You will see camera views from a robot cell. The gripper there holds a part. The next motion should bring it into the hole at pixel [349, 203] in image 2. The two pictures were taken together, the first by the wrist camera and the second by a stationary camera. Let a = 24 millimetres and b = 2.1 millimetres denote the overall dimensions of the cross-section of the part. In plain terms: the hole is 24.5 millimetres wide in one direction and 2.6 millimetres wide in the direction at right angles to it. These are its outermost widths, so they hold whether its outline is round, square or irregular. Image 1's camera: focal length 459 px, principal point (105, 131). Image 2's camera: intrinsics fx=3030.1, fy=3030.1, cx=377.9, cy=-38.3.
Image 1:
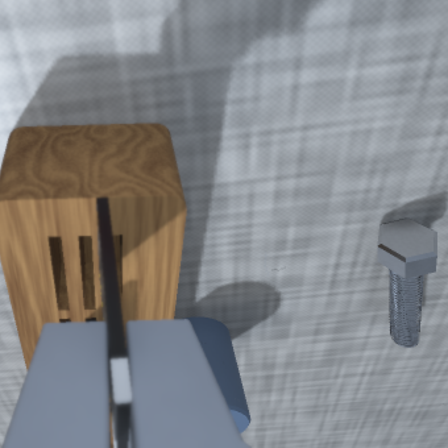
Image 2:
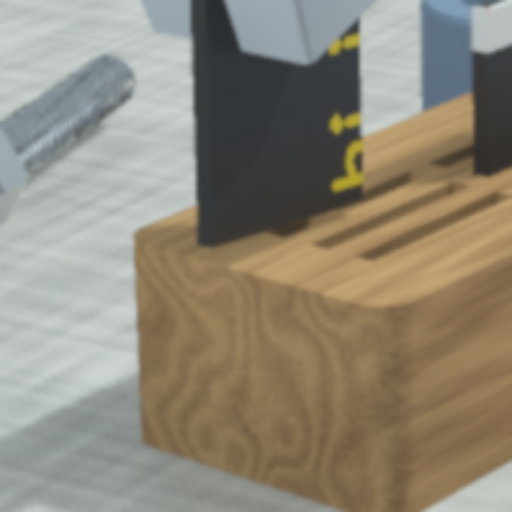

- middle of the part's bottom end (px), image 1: (103, 239)
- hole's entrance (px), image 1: (116, 274)
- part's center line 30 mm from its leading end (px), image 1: (121, 419)
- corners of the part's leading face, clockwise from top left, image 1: (95, 196), (108, 195), (109, 274), (99, 275)
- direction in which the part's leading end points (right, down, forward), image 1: [-0.08, -0.65, 0.76]
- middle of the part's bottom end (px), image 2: (282, 223)
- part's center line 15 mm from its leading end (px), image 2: (279, 81)
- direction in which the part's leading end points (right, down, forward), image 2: [0.02, 0.99, 0.16]
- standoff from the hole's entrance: 2.3 mm
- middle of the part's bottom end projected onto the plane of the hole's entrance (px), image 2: (283, 244)
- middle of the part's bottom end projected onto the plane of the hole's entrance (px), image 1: (103, 229)
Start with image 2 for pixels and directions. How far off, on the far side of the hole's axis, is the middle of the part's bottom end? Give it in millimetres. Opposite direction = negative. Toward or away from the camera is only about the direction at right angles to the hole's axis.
-12.0
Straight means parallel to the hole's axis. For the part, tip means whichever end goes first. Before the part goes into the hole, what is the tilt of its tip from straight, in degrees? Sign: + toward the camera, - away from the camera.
+5.9°
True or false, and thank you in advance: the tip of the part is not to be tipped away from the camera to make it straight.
False
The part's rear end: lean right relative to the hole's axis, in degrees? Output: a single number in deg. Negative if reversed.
0.0
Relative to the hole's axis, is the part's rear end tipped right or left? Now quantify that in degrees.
0.0°
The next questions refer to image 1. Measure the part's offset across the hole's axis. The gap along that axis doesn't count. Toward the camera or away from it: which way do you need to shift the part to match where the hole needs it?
Away
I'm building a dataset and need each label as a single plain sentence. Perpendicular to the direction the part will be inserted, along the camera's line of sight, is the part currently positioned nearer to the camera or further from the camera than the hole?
It is positioned nearer to the camera.
